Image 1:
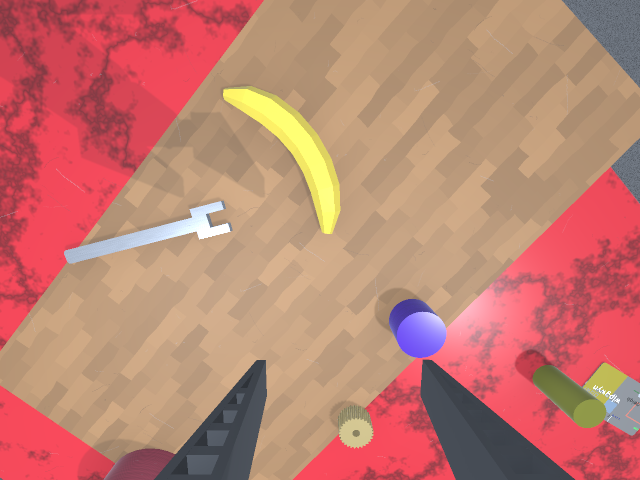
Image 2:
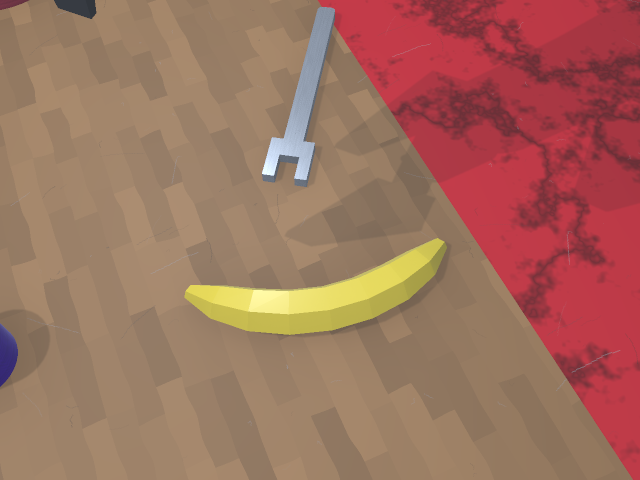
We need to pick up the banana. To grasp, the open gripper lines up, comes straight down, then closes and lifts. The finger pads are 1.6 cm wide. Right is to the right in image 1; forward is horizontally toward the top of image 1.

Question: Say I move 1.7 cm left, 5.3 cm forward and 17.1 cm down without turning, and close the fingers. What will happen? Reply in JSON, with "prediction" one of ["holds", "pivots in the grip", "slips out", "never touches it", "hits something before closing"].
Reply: {"prediction": "holds"}

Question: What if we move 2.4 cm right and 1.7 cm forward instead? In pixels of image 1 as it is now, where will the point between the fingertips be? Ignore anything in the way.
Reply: (404, 338)

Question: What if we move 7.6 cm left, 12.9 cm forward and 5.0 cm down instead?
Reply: (188, 83)

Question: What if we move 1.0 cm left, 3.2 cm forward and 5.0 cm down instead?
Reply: (319, 269)

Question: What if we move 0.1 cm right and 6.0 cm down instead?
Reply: (337, 316)
